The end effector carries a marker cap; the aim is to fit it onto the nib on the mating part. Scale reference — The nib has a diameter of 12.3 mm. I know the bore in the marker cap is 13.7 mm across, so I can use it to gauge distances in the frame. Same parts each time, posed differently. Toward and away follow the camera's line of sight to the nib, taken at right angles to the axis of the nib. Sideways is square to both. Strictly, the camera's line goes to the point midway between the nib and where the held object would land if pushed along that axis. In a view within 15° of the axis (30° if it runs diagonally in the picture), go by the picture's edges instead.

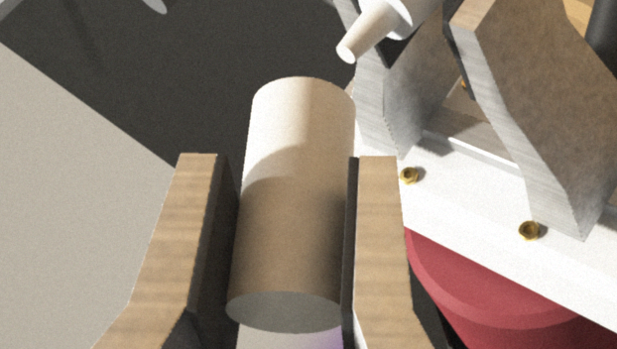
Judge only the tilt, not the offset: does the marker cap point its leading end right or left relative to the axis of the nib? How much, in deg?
left, 30.1°
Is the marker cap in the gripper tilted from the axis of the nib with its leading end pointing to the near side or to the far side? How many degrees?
far side, 18.7°
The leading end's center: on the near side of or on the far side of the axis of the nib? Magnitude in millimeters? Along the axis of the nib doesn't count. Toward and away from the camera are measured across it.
far side, 1.3 mm
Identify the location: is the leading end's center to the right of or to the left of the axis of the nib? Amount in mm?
right, 1.1 mm
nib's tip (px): (345, 54)
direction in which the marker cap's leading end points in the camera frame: [0.03, -0.85, 0.53]

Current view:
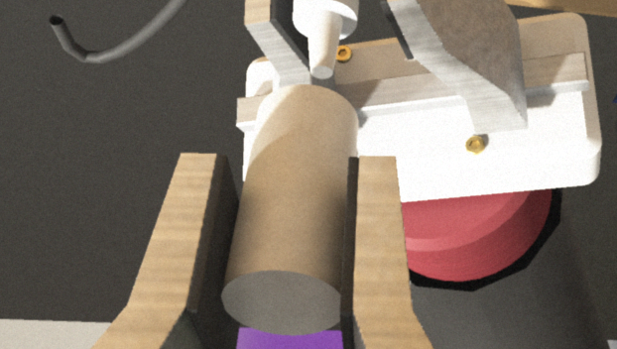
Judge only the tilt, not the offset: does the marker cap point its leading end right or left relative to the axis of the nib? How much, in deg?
right, 2.3°
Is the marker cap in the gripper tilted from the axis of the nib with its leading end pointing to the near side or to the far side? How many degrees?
far side, 12.9°
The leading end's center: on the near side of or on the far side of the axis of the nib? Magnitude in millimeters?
far side, 0.2 mm
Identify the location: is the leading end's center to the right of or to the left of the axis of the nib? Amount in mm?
left, 1.6 mm
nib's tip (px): (321, 72)
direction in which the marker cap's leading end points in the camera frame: [0.04, -0.74, 0.67]

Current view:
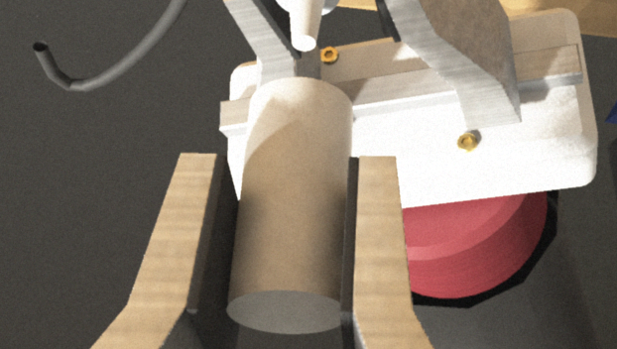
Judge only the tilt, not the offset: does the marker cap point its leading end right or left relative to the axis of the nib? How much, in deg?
0.0°
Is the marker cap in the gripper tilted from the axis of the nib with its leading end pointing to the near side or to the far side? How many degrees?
0.0°
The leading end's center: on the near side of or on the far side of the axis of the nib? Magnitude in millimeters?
far side, 5.1 mm
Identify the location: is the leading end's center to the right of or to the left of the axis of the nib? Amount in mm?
right, 0.4 mm
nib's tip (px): (303, 43)
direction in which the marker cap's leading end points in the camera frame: [0.01, -0.84, 0.54]

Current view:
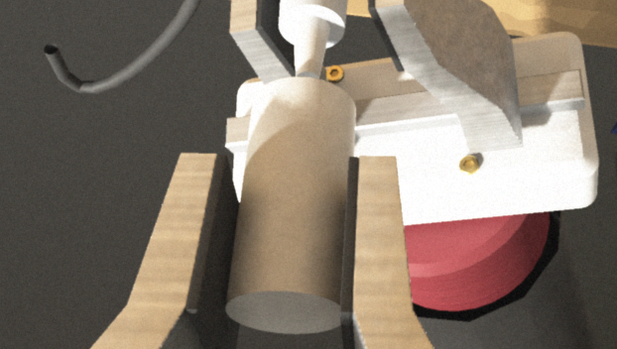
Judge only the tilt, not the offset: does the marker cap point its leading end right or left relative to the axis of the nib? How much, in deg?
0.0°
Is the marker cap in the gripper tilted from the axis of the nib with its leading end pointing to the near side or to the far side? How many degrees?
0.0°
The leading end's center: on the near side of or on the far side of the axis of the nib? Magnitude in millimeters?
0.0 mm
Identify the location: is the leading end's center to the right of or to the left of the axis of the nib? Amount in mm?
0.0 mm
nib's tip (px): (307, 78)
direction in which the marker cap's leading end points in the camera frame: [0.03, -0.85, 0.53]
